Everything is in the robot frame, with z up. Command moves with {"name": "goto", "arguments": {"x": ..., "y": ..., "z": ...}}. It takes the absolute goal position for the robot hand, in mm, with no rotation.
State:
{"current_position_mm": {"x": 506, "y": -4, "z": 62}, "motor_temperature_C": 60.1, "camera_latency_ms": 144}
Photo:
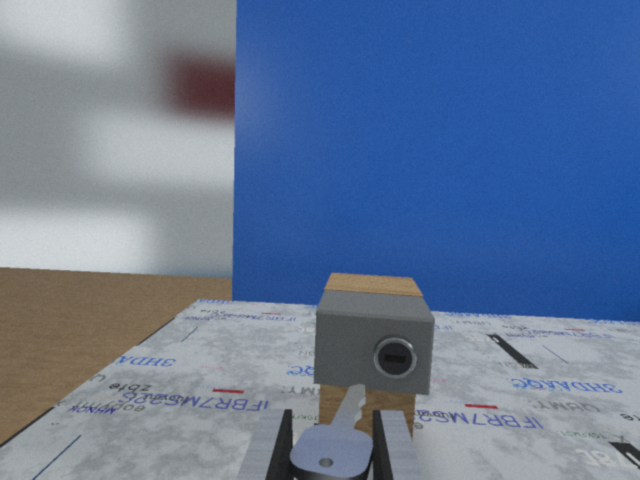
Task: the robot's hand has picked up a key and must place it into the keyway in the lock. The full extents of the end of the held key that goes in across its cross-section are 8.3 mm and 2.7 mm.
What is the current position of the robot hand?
{"x": 506, "y": -4, "z": 62}
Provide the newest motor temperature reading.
60.1 C
